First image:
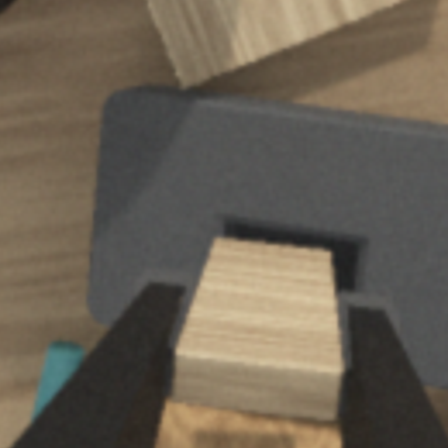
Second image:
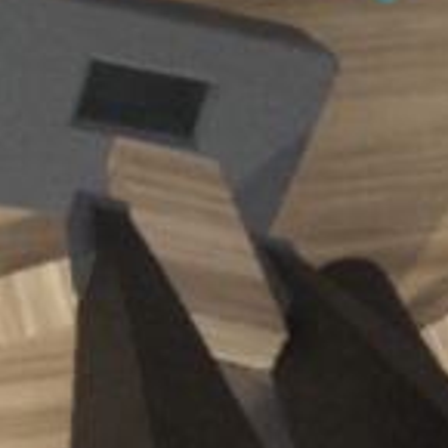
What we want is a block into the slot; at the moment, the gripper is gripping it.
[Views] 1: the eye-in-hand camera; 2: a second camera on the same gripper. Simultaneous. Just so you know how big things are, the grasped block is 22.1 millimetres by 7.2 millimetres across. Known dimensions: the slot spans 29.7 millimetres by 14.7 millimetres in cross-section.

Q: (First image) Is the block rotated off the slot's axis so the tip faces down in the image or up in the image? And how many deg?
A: up, 0.9°
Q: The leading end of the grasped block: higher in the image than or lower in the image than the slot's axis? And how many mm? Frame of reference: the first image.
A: higher, 5.9 mm
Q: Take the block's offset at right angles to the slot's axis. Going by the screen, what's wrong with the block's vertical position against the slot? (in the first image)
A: It's high
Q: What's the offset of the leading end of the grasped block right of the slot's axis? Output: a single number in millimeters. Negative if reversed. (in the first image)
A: 0.7
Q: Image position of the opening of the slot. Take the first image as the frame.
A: x=286, y=267
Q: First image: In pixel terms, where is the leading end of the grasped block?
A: x=270, y=262
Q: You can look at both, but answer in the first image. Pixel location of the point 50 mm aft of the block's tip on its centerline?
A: x=259, y=356
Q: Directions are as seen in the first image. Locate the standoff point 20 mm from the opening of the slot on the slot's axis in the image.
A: x=266, y=293
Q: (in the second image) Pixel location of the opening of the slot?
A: x=145, y=103
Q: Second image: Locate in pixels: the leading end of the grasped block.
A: x=161, y=163
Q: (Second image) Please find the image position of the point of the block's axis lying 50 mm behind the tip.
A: x=198, y=294
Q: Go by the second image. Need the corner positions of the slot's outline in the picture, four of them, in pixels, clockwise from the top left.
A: x=94, y=62, x=214, y=85, x=193, y=142, x=76, y=121
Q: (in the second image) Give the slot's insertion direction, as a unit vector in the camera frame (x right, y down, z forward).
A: [-0.15, -0.45, 0.88]
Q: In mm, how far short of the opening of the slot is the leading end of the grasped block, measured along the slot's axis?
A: 18.8 mm
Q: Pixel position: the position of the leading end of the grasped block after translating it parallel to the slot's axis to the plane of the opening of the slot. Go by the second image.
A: x=137, y=126
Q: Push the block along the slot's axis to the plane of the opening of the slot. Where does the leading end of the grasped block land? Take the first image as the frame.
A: x=289, y=240
